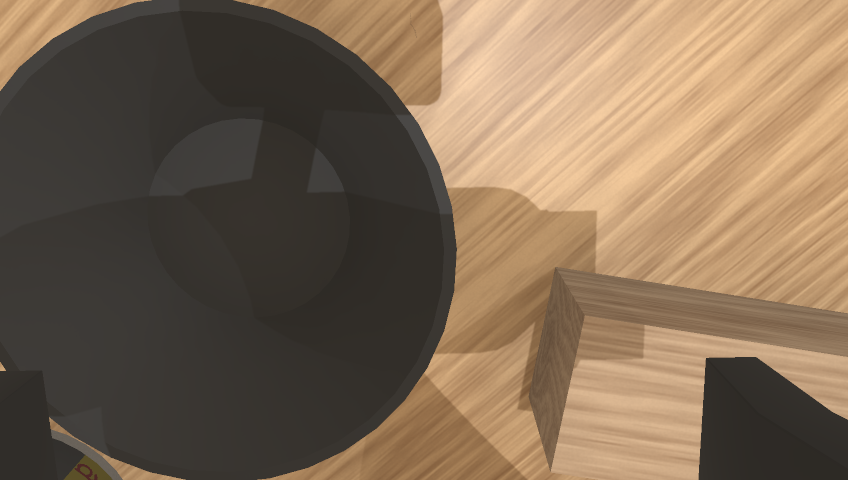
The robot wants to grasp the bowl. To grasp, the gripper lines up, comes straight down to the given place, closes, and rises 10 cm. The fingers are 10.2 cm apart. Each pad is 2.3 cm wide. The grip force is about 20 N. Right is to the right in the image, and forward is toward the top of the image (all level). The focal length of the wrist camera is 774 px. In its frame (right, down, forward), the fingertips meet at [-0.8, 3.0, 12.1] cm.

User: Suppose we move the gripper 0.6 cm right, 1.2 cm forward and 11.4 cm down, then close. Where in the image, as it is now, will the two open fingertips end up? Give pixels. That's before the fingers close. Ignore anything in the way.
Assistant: [250, 218] and [593, 211]

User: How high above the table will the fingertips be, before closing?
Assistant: 3.4 cm

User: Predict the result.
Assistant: It swings in the fingers, since they grip too far from its center of mass.
